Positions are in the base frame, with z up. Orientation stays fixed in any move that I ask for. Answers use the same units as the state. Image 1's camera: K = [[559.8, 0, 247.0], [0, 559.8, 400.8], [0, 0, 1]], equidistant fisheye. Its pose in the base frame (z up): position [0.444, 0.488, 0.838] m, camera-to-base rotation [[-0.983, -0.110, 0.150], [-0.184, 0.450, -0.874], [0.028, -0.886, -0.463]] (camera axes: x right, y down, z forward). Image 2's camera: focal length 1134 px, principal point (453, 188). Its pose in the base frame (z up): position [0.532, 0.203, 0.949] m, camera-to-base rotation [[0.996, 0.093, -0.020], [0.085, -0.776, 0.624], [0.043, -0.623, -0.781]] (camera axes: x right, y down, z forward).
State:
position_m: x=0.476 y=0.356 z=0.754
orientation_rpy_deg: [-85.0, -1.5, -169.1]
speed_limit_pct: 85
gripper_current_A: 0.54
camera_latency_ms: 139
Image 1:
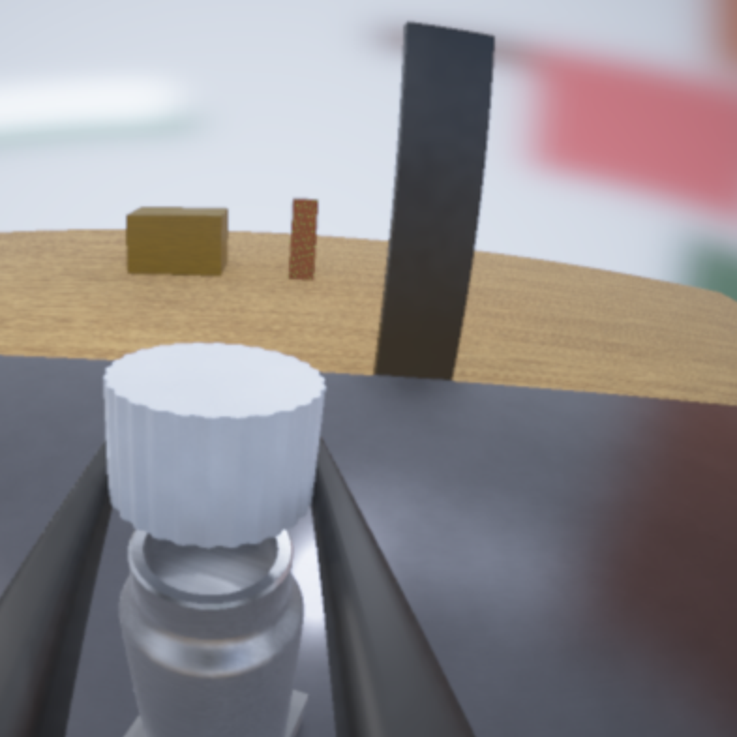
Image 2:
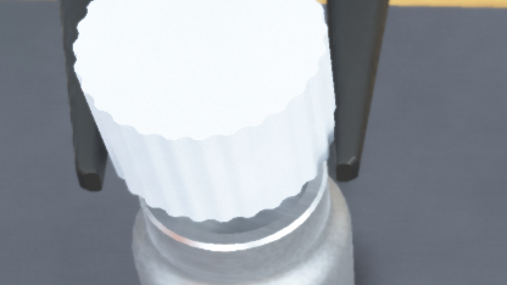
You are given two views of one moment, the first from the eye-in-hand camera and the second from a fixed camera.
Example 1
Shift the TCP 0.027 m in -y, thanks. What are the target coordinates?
x=0.476 y=0.329 z=0.754
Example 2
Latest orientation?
[-85.0, -1.5, -169.1]
